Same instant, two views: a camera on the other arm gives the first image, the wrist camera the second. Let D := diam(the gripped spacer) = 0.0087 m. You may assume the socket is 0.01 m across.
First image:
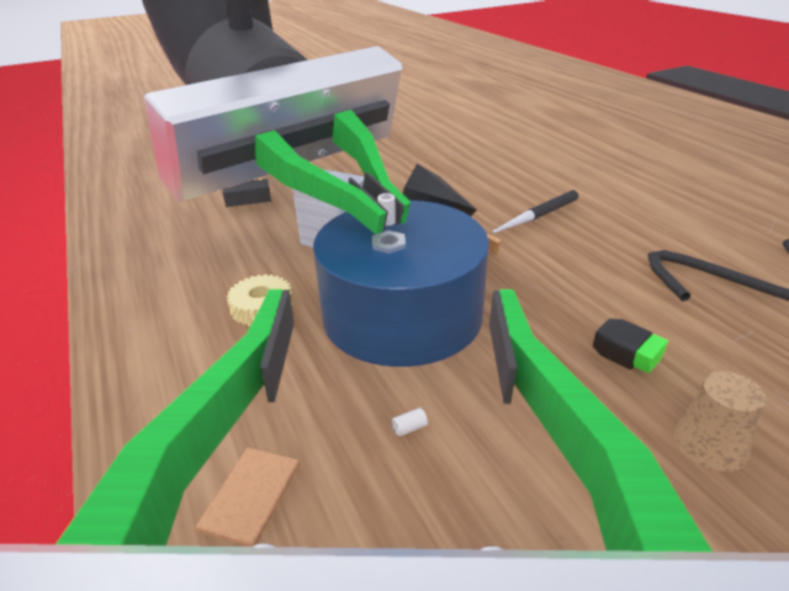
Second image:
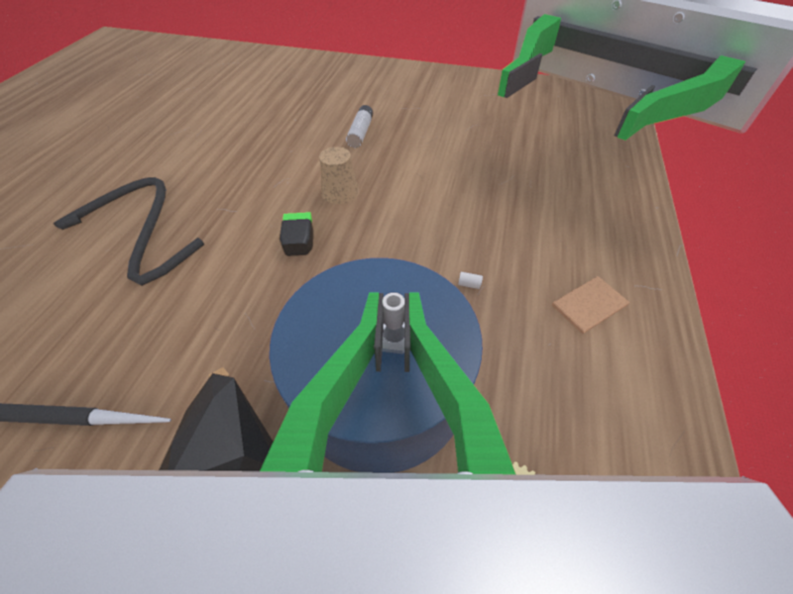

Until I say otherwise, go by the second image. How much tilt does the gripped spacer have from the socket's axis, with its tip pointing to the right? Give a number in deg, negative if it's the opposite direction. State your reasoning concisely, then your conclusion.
Tip at (394, 320)
10 mm back along its center line: (393, 307)
If it were straight, that would be at (393, 307)
The difference has a component of 0.1 px to the left
At about 2.49 px/mm, that's 0.1 / 2.49 = 0.0 mm
Its back end leans asin(0.0 / 10) = 0° that way
=> 0
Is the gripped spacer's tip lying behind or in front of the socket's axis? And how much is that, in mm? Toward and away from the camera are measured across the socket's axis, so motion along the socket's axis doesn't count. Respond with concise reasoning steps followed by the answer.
The second image: tip at (394, 320), socket at (394, 332)
The first image: tip at (387, 221), socket at (388, 239)
Let g be the gap along the axis, d the offset away from the second image's camera, and s the offset to the right in the second image
s ≈ 0.0 mm
In the second image it looks 4.9 mm out along the axis: 0.53 g + 0.85 d = 4.9
In the first image it looks 9.4 mm out along the axis: 0.87 g - 0.38 d - 0.32 s = 9.4
Solving: g = 10.5 mm, d = -0.8 mm
=> In front, 0.8 mm
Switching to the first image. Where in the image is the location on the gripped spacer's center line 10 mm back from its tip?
(386, 204)
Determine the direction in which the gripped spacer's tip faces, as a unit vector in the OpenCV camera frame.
[0.03, 0.82, 0.58]
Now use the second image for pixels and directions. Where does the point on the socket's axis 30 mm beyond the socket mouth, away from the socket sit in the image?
(393, 291)
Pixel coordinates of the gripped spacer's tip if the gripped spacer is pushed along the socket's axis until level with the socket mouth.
(394, 333)
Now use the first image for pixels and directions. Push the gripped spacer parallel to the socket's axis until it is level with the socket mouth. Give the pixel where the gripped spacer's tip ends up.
(387, 239)
